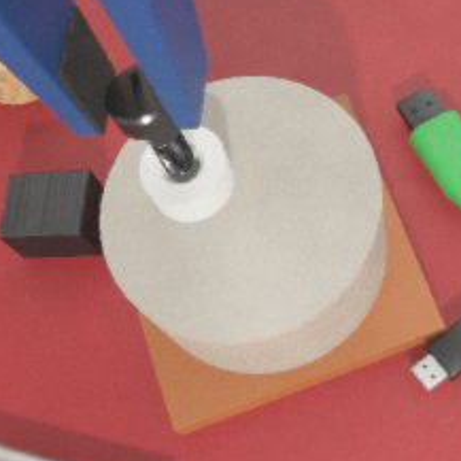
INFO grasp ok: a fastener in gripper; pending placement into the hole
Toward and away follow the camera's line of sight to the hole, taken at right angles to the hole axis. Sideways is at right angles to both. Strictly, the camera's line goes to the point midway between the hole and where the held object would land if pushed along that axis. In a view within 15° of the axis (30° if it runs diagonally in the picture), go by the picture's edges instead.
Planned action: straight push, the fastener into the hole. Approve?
Yes. It's lined up and straight, so guide it straight in.
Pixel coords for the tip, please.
(179, 161)
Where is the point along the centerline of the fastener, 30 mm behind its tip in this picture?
(141, 97)
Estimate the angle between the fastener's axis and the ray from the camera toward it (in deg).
31°
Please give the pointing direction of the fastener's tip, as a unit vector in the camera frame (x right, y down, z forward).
[0.00, 0.25, 0.97]
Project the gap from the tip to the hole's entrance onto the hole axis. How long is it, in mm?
1.7 mm
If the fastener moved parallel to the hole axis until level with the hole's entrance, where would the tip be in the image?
(180, 164)
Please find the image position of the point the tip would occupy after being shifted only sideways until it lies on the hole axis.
(179, 160)
